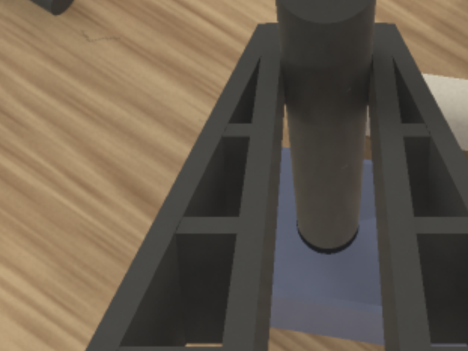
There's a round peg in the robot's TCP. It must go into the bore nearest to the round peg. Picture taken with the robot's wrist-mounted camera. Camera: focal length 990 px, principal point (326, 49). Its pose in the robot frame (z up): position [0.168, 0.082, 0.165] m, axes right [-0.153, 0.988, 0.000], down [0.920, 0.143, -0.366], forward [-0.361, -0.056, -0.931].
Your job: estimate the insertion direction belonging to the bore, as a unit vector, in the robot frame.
[0.00, 0.00, -1.00]
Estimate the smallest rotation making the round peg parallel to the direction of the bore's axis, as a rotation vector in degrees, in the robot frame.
[-1, 6, 0]
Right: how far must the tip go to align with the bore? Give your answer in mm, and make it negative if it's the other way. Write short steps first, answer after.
Tip at (328, 218), bore at (328, 222)
Gap along the axis ≈ 4.1 mm
Pushed straight in, it lands at (328, 223)
Its miss has a component of 0.1 px left
Scale that way ≈ 6.23 px/mm
Offset = 0.1 / 6.23 = 0.0 mm
Final answer: 0.0
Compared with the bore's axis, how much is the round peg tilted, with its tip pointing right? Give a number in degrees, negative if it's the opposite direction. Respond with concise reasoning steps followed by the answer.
Tip at (328, 218)
50 mm back along its center line: (326, 76)
If it were straight, that would be at (328, 123)
The difference has a component of 2.1 px left
At about 9.03 px/mm, that's 2.1 / 9.03 = 0.2 mm
Its top leans asin(0.2 / 50) = 0° that way
Final answer: 0
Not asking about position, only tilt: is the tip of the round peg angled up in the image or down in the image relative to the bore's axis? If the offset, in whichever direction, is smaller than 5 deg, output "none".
down
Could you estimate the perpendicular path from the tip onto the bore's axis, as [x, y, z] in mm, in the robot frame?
[-0.1, 0.0, 0.0]
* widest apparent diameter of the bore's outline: 63 px
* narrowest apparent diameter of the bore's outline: 62 px
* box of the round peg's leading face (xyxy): [296, 188, 359, 248]
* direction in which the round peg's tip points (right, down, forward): [0.00, 0.47, 0.88]
